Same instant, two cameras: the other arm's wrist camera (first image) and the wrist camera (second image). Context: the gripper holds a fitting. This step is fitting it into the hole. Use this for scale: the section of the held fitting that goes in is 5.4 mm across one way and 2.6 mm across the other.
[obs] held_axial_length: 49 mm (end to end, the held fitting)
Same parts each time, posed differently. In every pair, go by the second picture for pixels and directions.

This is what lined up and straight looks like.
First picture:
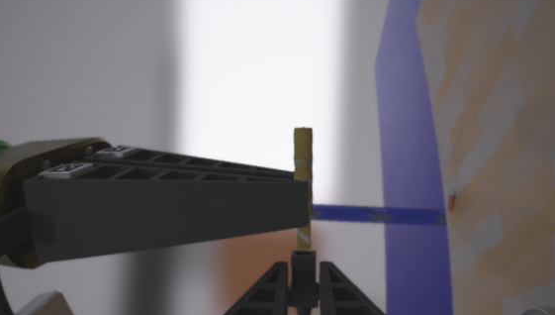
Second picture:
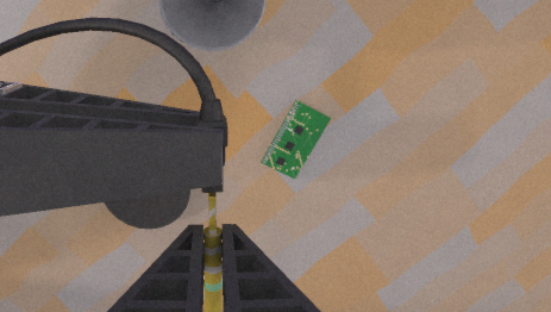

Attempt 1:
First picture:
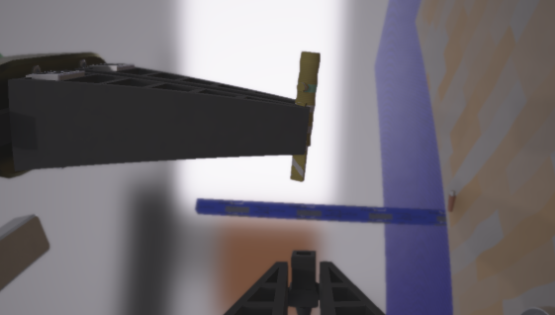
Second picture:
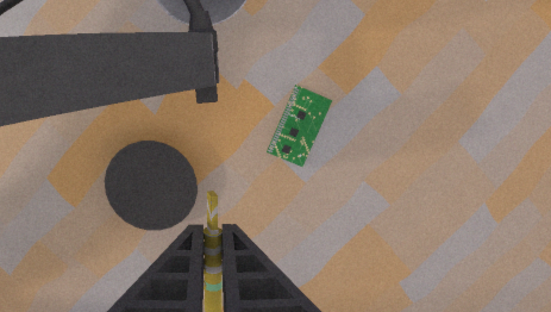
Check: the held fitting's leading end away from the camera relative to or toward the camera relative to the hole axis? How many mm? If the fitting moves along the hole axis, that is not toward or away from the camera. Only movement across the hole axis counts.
toward, 2.3 mm

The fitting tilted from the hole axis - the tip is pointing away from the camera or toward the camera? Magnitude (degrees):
toward, 7°

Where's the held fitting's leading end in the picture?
(212, 193)

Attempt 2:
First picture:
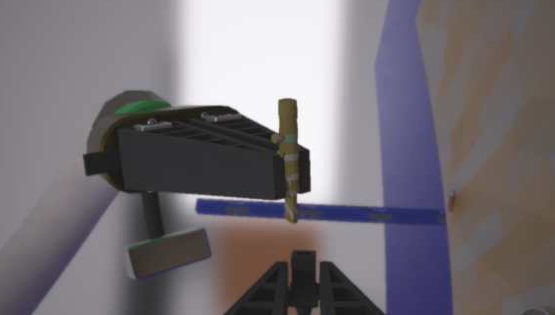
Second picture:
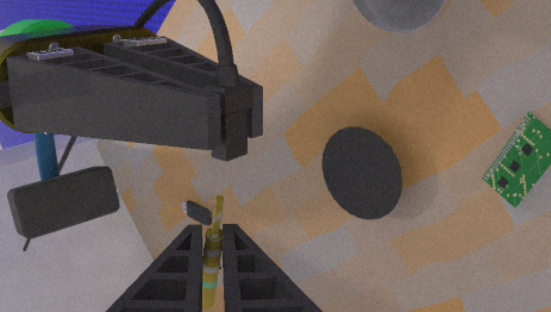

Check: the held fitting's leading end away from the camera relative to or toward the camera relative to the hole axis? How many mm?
toward, 3.3 mm

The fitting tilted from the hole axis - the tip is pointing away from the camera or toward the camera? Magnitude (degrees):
toward, 8°

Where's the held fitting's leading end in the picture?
(219, 199)

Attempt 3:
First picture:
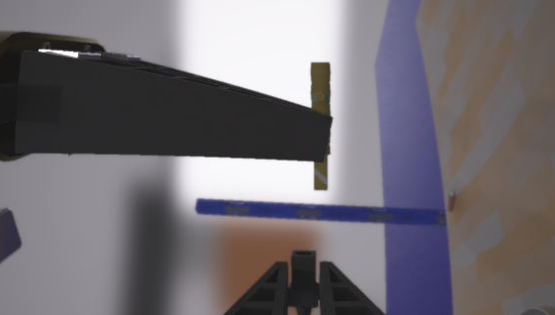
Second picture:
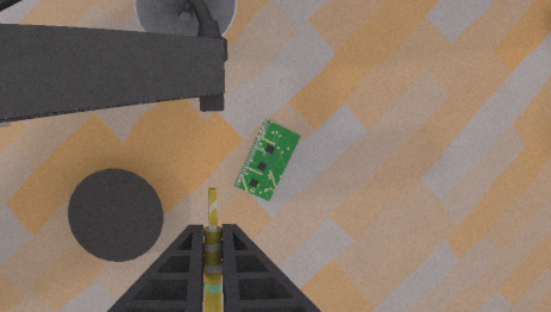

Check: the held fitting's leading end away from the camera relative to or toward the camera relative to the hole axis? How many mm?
away, 6.6 mm

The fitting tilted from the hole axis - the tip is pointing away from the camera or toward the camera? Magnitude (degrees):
0°

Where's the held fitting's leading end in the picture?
(212, 188)

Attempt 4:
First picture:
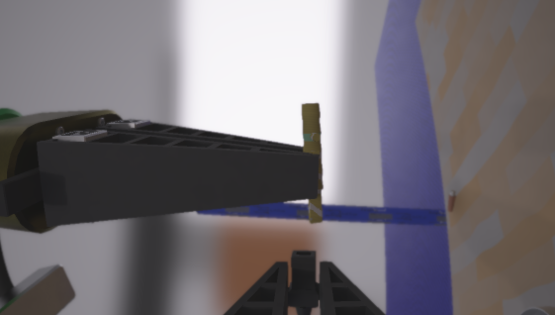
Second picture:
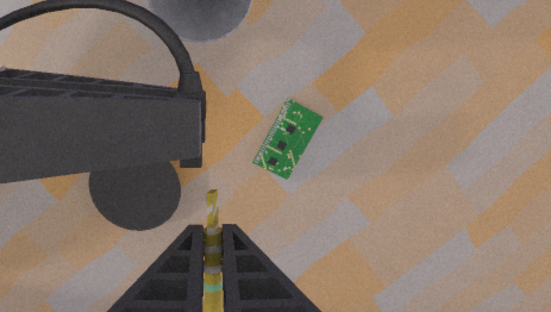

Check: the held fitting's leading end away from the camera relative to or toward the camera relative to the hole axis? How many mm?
away, 4.4 mm

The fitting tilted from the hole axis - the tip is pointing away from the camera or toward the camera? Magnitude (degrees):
away, 3°

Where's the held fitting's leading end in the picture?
(212, 191)
